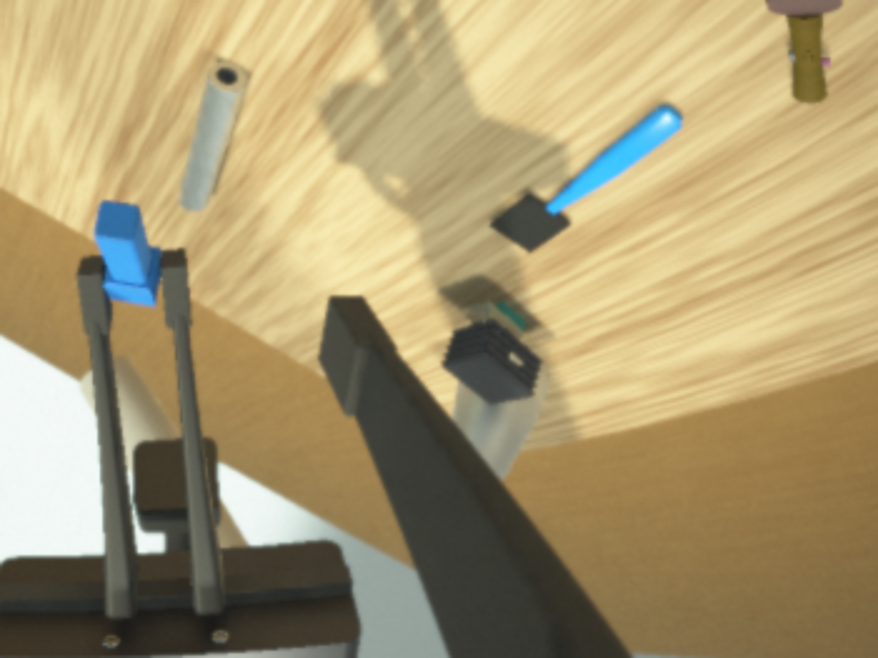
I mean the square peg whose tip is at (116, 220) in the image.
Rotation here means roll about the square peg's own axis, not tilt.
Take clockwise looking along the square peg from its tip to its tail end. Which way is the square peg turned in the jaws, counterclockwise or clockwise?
clockwise
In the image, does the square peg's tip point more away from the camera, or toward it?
toward
